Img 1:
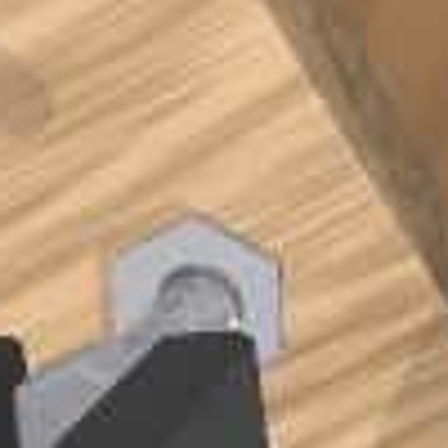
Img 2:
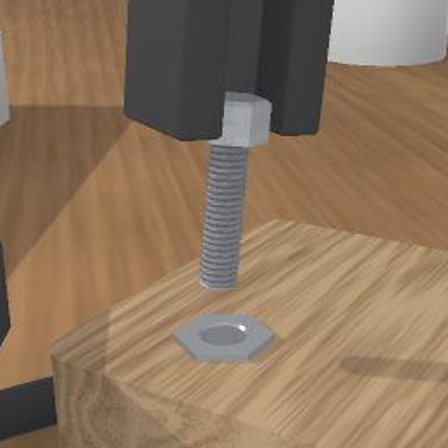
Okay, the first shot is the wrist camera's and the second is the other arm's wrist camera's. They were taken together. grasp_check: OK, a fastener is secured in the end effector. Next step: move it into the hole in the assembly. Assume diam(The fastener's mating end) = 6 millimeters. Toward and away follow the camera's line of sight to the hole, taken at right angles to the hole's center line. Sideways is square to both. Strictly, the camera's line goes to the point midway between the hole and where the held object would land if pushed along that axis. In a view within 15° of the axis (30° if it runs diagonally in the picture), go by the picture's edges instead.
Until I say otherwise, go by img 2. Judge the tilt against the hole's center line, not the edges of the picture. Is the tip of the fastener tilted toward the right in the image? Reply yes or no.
no
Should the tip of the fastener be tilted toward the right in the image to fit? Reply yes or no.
yes
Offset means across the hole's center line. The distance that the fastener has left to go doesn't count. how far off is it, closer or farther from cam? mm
closer, 3.8 mm
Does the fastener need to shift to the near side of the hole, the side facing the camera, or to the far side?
far
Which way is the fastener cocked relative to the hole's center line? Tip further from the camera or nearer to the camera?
nearer
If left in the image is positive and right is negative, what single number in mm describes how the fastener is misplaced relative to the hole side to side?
+0.7 mm
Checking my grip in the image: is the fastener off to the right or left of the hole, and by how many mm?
Left, 0.7 mm
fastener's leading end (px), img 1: (201, 310)
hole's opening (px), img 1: (197, 306)
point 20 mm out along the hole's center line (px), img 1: (148, 385)
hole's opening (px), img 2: (223, 333)
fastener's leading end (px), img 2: (217, 284)
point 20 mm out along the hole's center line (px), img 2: (221, 214)
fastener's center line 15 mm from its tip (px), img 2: (226, 187)
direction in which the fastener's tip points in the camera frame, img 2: [-0.08, 0.94, 0.34]
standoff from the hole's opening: 10.3 mm
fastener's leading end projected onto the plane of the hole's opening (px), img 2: (219, 345)
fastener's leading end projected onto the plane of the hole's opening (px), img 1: (224, 273)
